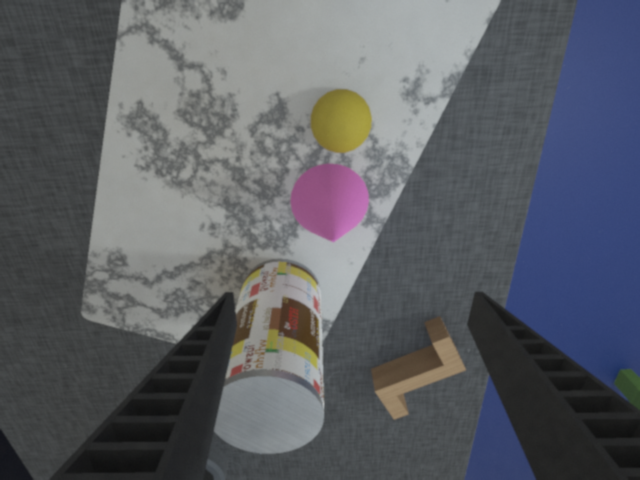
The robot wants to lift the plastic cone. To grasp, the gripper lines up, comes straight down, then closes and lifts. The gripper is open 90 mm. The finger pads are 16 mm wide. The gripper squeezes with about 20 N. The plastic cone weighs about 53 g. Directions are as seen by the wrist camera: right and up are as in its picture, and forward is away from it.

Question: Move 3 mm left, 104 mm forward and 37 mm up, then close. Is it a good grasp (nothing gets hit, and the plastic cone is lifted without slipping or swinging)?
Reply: Yes.

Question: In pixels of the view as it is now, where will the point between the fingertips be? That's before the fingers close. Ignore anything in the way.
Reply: [335, 222]

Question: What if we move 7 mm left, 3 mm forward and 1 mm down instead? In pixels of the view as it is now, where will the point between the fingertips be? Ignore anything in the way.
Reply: [336, 309]

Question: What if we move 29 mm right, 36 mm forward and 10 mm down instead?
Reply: [408, 316]
